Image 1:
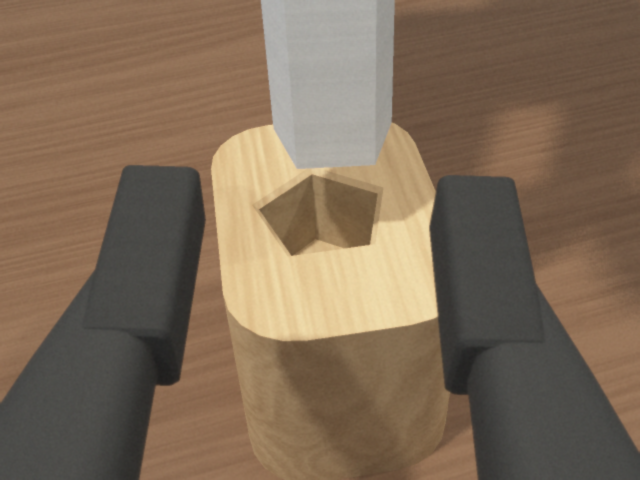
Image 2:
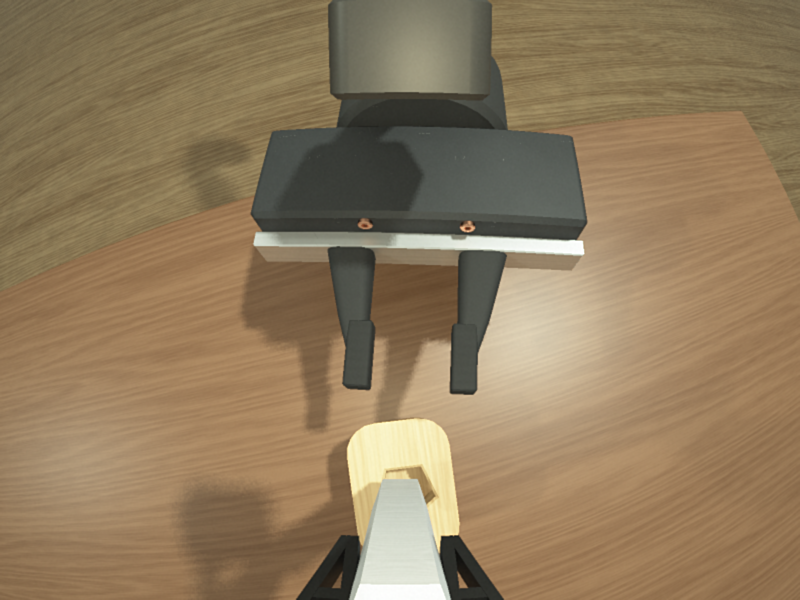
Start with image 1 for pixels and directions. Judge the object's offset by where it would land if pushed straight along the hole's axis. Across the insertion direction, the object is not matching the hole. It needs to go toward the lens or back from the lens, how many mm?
Toward the lens, 0.9 mm.
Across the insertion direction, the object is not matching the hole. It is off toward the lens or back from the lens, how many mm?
Back from the lens, 0.9 mm.
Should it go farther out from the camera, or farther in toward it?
Farther in toward the camera, 0.9 mm.
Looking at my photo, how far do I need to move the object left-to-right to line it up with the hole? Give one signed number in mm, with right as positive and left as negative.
-2.5 mm
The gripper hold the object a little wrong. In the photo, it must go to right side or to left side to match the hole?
Left side
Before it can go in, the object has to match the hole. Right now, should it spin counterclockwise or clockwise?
counterclockwise
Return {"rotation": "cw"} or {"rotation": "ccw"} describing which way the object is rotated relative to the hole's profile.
{"rotation": "cw"}
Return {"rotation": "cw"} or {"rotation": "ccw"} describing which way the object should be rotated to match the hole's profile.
{"rotation": "ccw"}
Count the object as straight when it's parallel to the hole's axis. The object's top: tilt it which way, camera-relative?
Toward the camera.
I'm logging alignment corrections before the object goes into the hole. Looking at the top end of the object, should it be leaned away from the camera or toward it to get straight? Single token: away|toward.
toward
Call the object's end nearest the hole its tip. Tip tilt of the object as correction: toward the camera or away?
As correction, the tip should be tilted 2° away from the camera.
